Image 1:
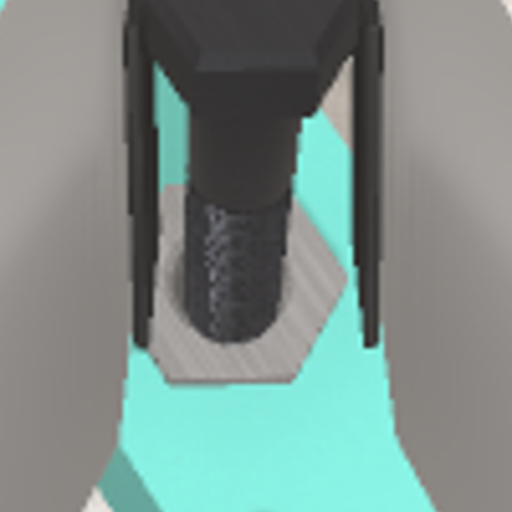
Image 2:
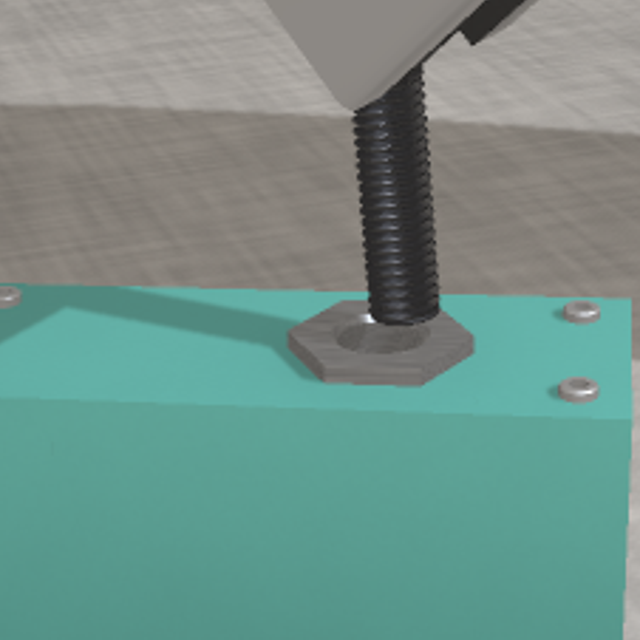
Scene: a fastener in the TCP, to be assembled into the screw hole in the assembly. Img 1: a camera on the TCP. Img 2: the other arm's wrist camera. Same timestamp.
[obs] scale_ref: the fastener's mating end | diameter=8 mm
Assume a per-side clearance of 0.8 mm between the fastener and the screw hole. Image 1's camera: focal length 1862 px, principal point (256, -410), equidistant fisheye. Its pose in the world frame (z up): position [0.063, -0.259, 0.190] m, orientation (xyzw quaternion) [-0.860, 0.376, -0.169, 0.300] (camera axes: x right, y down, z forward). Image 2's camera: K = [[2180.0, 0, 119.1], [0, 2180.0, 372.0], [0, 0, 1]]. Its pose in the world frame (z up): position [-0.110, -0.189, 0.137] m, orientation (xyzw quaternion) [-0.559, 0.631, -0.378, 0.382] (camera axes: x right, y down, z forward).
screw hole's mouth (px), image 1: (228, 279)
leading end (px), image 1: (231, 304)
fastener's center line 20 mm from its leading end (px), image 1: (238, 205)
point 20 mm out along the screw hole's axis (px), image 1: (242, 194)
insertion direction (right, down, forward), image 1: [-0.06, 0.64, 0.76]
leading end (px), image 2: (405, 313)
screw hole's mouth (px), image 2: (380, 333)
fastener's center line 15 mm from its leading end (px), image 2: (394, 183)
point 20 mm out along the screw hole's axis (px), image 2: (378, 162)
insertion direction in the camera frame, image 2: [0.06, 0.90, 0.42]
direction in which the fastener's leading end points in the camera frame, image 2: [0.13, 0.91, 0.40]
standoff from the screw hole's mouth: 3.3 mm
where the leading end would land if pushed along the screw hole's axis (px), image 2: (405, 340)
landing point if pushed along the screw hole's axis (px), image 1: (229, 315)
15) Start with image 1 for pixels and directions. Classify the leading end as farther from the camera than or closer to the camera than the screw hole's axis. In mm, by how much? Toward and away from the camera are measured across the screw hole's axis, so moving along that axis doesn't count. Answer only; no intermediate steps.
3.3 mm closer
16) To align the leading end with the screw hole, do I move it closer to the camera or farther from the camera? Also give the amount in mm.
3.3 mm farther
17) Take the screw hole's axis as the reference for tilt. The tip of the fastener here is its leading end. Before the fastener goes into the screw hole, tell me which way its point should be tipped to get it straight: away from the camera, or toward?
Away
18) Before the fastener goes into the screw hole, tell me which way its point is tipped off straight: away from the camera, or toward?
Toward
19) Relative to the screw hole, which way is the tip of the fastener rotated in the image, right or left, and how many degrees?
Right, 2.1 degrees
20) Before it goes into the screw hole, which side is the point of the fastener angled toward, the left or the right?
It's angled toward the right.
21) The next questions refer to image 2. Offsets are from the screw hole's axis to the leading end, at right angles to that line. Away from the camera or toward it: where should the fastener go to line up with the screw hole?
Away from it
